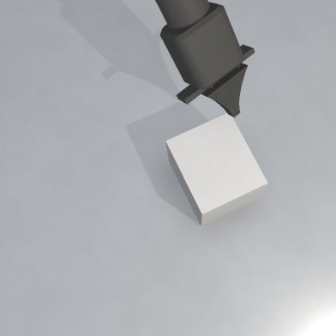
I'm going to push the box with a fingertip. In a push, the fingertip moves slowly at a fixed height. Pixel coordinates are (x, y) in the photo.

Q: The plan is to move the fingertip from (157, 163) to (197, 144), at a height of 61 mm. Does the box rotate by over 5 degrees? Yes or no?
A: Yes

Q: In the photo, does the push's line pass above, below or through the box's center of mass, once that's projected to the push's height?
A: Above it
